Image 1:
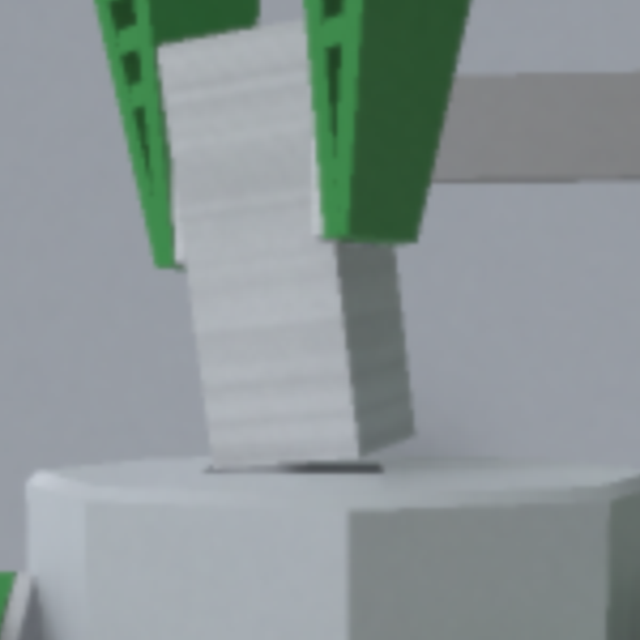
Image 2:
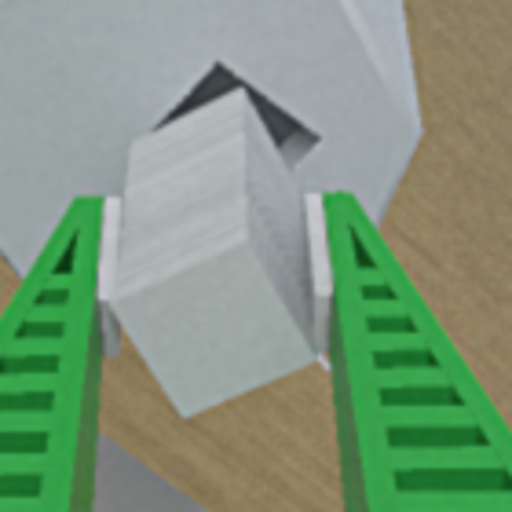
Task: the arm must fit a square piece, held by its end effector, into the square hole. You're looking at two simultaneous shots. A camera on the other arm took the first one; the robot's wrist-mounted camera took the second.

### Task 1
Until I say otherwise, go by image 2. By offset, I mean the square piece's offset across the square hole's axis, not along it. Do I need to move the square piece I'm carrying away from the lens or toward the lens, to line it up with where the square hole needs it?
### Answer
I need to move it toward the lens.

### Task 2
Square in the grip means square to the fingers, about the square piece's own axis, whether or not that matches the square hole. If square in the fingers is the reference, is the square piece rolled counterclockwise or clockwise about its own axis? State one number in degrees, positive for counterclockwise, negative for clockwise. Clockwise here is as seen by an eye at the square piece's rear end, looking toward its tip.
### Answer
27

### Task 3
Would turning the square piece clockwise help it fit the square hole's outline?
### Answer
No.

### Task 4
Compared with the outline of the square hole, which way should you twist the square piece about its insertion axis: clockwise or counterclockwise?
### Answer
Twist it counterclockwise.

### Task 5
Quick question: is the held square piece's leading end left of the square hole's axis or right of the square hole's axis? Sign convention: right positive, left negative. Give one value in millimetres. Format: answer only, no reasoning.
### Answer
-1

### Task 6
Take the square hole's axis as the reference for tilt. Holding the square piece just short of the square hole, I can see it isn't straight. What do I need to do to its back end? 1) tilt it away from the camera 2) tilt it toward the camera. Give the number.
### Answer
1
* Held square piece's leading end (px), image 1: (316, 452)
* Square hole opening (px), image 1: (294, 467)
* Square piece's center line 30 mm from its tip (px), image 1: (278, 133)
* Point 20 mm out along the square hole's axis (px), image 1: (293, 257)
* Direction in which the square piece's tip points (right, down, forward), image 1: [0.12, 0.97, 0.20]
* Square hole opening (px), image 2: (227, 146)
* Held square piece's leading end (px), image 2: (216, 165)
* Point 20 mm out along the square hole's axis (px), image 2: (221, 241)
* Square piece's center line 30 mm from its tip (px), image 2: (214, 289)
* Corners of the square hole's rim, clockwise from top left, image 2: (218, 62), (322, 140), (236, 224), (133, 153)
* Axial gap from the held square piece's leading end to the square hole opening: 2 mm
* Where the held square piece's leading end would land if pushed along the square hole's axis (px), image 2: (216, 158)
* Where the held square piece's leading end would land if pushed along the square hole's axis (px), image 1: (317, 467)

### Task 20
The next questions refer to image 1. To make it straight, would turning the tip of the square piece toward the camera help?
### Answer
Yes

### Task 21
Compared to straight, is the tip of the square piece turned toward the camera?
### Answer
No
